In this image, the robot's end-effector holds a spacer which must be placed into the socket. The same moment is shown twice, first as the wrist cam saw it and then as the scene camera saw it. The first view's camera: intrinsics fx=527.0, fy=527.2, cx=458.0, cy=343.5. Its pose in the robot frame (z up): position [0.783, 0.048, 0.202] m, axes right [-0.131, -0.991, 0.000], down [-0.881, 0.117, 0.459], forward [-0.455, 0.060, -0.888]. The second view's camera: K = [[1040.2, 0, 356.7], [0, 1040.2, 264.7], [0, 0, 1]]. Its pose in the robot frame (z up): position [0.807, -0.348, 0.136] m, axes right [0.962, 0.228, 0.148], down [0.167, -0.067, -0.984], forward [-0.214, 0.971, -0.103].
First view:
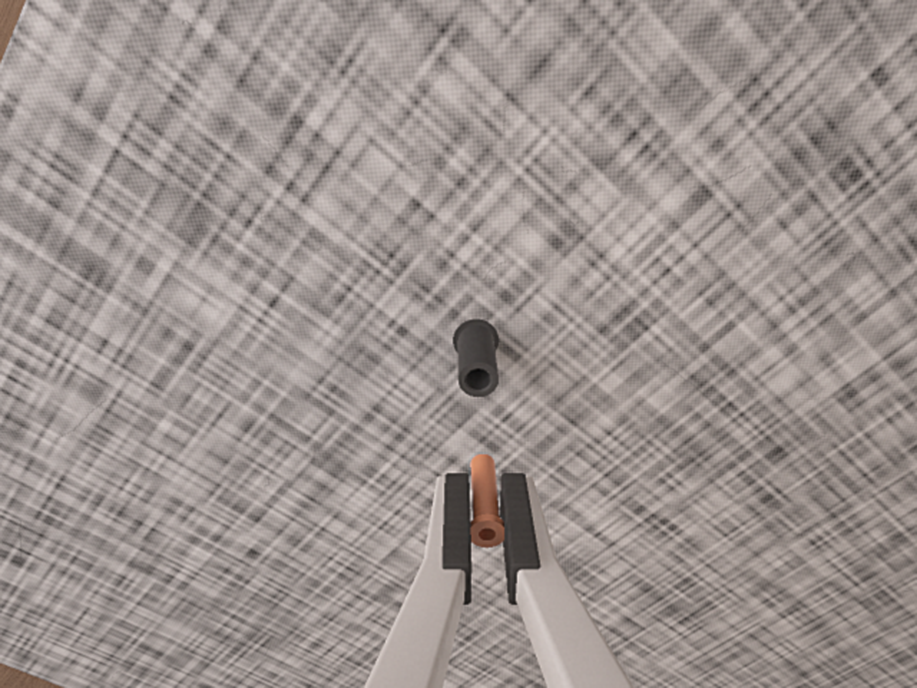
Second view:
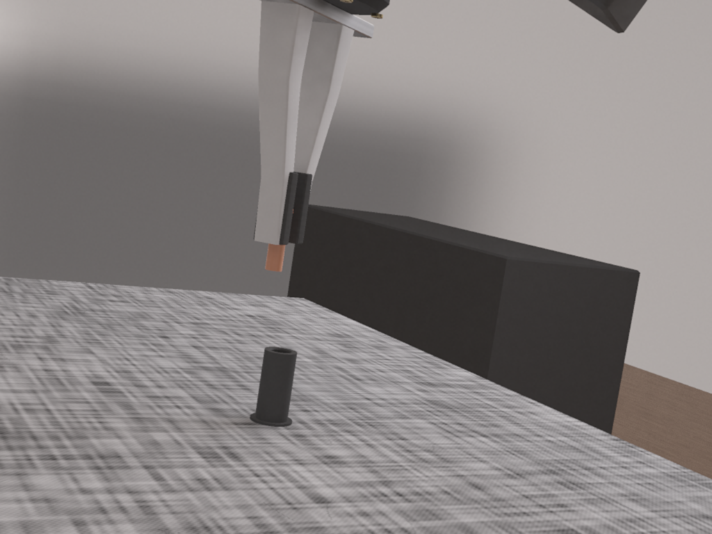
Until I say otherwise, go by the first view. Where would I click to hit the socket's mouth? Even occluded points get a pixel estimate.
(478,380)
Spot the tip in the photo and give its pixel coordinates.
(482,463)
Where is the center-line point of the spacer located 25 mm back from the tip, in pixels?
(487,531)
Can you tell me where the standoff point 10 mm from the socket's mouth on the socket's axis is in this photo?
(479,396)
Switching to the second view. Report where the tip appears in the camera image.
(273,270)
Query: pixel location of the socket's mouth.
(280,350)
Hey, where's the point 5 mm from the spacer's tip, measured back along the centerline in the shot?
(275,257)
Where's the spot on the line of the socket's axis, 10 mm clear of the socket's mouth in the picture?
(284,326)
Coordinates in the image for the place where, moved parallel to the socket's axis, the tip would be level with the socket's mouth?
(262,346)
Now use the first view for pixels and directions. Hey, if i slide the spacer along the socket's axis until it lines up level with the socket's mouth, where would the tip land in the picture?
(478,401)
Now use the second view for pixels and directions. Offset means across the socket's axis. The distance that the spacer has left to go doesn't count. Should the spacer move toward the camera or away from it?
toward
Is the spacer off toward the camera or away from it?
away
